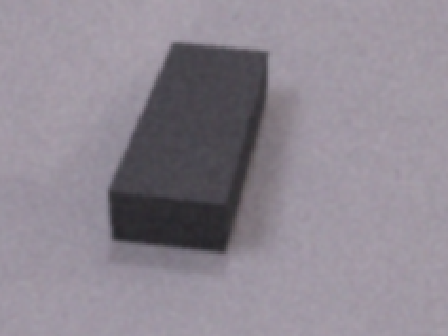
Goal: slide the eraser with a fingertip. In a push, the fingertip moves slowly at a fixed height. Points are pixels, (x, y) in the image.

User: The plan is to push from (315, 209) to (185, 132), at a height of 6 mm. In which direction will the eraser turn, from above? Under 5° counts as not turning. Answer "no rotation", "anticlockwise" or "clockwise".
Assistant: clockwise
